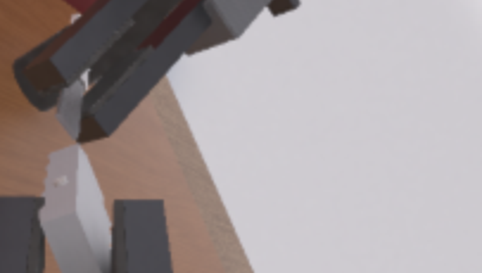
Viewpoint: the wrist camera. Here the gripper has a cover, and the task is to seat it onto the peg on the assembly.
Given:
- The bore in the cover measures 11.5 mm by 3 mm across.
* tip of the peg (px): (66,126)
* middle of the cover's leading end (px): (80,178)
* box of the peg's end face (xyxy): [55, 113, 78, 139]
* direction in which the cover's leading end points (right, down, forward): [0.02, -0.32, 0.95]
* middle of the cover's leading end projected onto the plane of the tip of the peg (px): (82,157)
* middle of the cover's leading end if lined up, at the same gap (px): (64,145)
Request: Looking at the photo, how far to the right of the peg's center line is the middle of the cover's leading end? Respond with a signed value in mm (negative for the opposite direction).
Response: 6.2
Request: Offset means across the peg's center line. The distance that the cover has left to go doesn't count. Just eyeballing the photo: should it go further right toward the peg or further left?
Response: It should go further left.
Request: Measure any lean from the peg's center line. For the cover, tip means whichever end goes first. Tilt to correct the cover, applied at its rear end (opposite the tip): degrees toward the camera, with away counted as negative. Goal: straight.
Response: -3°
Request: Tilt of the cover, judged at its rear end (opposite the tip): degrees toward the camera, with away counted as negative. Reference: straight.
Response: 3°
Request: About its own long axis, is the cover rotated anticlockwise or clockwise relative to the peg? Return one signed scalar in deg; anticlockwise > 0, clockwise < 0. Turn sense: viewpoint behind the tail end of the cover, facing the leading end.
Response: -15
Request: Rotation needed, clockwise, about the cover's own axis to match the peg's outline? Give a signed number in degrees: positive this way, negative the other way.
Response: -15
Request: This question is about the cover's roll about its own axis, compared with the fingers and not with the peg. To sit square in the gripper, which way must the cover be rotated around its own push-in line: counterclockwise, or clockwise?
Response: It must be rotated clockwise, by 22 degrees.
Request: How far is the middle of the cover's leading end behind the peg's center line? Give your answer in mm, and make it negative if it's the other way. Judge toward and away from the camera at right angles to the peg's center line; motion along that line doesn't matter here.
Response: 10.3
